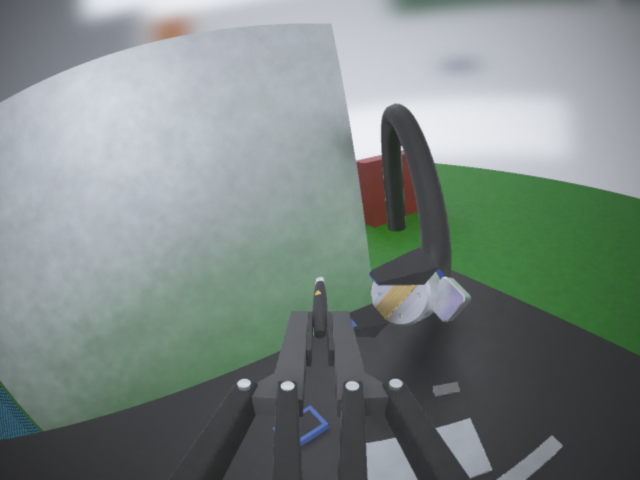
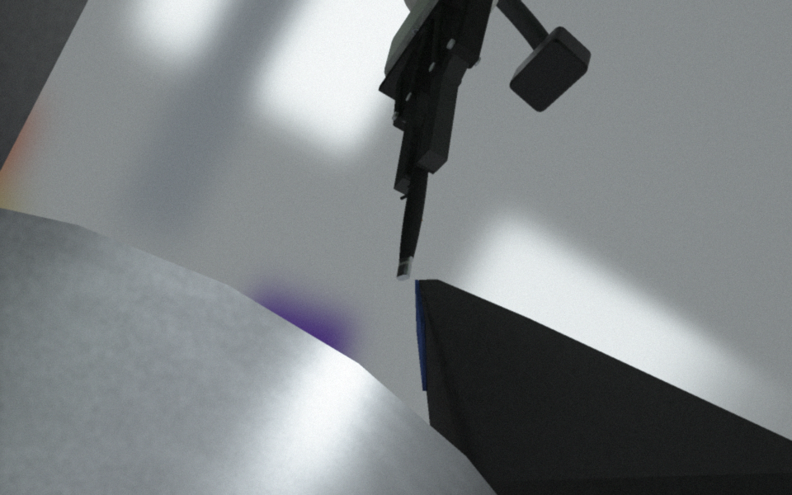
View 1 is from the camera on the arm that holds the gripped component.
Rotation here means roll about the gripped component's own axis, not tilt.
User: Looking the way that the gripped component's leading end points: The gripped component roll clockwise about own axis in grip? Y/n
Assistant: no
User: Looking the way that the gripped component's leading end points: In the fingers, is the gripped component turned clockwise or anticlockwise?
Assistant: anticlockwise
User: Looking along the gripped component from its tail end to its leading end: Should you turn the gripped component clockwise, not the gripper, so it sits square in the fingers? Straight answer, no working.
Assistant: yes
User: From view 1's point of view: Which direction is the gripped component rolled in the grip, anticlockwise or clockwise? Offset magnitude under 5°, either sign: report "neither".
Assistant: anticlockwise
